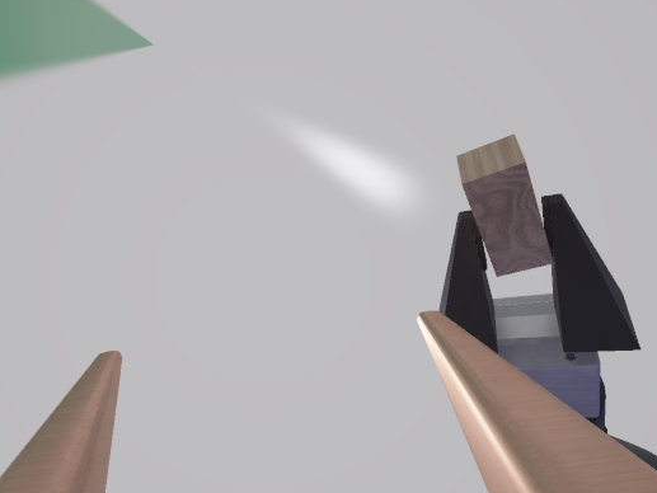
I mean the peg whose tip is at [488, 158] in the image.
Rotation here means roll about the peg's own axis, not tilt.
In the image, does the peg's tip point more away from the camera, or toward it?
Toward
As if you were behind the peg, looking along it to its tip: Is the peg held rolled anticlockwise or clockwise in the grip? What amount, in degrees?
Clockwise, 5°
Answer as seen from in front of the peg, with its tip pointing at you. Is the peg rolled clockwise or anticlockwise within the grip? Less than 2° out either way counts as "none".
Anticlockwise
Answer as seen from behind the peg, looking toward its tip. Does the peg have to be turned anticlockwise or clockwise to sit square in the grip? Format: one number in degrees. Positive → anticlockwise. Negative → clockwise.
+5
